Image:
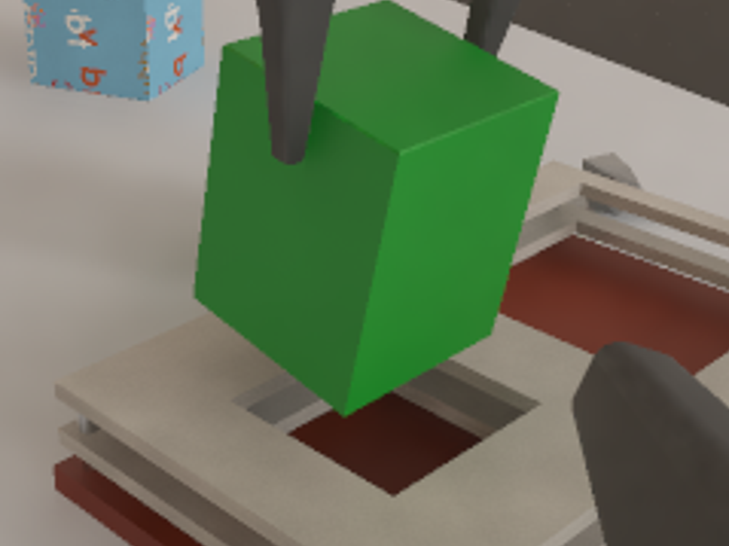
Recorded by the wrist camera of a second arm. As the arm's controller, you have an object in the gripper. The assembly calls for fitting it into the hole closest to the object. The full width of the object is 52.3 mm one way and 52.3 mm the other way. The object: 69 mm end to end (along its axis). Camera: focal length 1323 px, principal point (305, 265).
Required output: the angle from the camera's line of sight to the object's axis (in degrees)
53
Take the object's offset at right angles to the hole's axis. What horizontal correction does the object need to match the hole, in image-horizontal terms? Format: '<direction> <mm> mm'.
right 11.0 mm
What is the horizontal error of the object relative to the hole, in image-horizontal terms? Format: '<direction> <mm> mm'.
left 11.0 mm
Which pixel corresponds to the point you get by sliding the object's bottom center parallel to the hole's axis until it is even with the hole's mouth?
(341, 375)
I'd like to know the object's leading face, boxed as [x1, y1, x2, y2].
[192, 234, 491, 418]
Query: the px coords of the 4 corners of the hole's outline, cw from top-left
(229, 400), (379, 324), (542, 403), (393, 496)
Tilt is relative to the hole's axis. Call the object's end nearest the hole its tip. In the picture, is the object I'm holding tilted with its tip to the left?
Yes
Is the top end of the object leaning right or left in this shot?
Right.
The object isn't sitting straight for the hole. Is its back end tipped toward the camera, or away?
Toward
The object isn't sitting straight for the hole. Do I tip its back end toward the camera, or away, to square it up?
Away
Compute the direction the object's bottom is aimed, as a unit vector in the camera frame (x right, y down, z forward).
[-0.14, 0.81, 0.57]
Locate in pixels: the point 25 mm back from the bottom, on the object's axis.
(359, 233)
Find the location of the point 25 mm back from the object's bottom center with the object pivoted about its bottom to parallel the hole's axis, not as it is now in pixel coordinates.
(344, 225)
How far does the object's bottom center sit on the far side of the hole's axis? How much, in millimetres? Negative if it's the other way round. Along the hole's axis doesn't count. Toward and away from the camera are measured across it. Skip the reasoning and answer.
+11.6
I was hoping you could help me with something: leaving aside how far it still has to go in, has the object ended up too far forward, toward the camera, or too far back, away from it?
back
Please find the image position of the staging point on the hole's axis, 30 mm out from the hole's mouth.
(390, 292)
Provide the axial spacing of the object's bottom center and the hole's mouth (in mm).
16.5
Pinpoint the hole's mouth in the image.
(385, 401)
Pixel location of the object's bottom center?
(343, 317)
